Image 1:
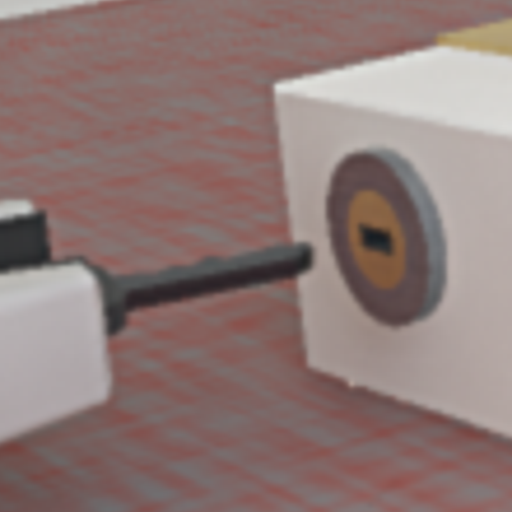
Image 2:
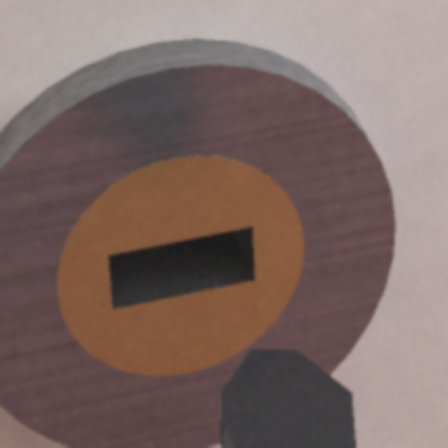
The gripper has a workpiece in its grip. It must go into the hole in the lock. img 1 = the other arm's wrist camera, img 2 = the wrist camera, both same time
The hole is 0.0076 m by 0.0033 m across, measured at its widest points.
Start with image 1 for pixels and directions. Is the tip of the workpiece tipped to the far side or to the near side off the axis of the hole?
Near side
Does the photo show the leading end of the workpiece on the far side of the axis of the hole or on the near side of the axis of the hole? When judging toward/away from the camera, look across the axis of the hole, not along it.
Near side
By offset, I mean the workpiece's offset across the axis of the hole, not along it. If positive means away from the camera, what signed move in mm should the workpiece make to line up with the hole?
+2.1 mm
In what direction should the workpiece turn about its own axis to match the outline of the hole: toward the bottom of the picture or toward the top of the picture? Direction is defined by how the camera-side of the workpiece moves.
Up
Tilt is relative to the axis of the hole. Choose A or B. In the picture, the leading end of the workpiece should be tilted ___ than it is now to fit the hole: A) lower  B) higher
B
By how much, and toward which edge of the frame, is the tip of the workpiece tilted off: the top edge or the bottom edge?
4° toward the bottom edge
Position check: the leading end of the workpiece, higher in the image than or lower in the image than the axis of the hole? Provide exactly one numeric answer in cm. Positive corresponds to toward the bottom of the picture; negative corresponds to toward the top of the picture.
-0.04
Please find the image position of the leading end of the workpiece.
(311, 254)
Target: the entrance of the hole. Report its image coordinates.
(376, 239)
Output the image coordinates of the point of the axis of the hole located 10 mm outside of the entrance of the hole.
(310, 258)
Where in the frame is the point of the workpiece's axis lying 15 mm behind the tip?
(193, 278)
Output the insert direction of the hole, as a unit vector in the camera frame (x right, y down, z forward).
[0.75, -0.22, 0.62]
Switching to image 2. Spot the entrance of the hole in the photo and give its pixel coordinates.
(182, 267)
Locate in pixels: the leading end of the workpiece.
(272, 373)
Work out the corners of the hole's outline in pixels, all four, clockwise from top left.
(107, 254), (252, 225), (255, 280), (112, 309)
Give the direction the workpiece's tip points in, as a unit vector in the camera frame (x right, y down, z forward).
[-0.05, -0.33, 0.94]
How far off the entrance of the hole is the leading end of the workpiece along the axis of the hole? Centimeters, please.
1.09 cm
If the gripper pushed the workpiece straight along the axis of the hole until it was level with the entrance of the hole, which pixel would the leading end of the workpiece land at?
(217, 244)
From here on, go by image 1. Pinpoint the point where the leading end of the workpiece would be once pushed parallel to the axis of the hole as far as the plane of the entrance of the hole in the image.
(384, 234)
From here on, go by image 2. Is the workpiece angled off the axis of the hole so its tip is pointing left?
No
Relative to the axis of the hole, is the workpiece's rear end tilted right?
No
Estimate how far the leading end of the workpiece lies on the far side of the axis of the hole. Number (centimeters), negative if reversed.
-0.04
